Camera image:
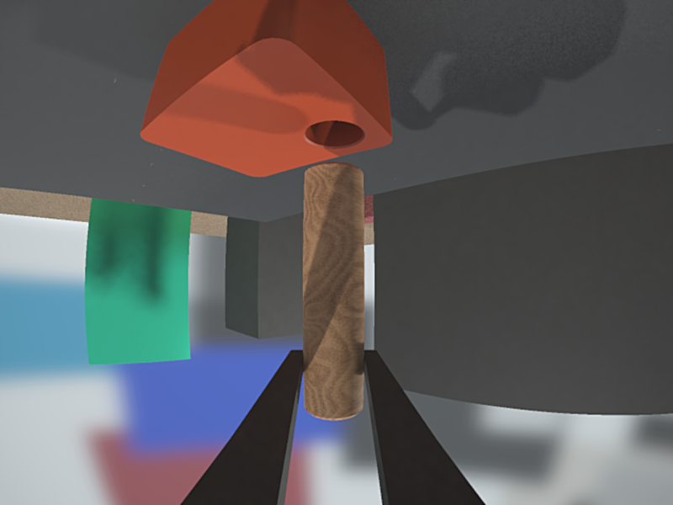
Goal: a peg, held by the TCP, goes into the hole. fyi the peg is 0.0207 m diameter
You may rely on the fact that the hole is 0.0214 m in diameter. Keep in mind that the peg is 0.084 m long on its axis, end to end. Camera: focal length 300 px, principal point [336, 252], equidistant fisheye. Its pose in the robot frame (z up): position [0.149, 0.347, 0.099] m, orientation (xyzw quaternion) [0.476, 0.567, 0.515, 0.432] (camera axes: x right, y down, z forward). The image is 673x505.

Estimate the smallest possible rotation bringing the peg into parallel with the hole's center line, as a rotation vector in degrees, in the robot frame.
[0, 0, 0]

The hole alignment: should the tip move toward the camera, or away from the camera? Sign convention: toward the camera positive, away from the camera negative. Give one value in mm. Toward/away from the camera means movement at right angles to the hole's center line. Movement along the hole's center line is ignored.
0

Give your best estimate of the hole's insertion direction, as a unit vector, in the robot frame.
[0.00, 0.00, -1.00]
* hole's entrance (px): [334, 135]
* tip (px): [333, 171]
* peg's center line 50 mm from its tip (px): [333, 315]
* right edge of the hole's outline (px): [363, 136]
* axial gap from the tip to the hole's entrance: 14 mm
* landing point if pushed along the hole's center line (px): [334, 136]
